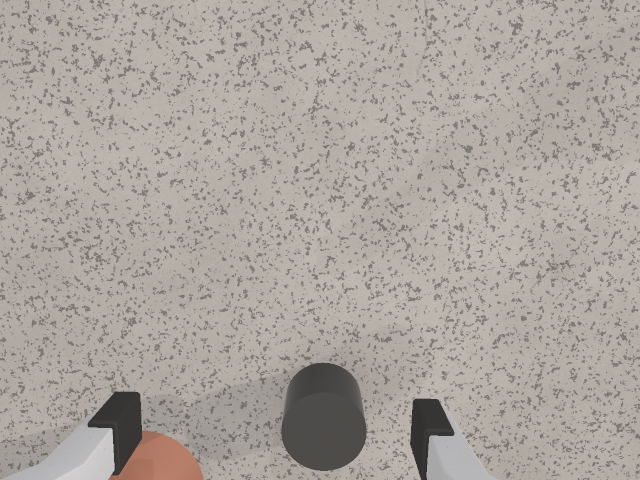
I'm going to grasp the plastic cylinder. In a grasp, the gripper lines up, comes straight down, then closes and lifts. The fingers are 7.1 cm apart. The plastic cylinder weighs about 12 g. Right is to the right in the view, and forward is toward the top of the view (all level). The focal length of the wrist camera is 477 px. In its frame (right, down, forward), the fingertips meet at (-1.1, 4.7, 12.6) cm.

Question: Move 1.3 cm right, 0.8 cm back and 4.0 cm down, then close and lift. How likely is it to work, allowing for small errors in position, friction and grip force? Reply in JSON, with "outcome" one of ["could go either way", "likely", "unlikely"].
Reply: {"outcome": "could go either way"}
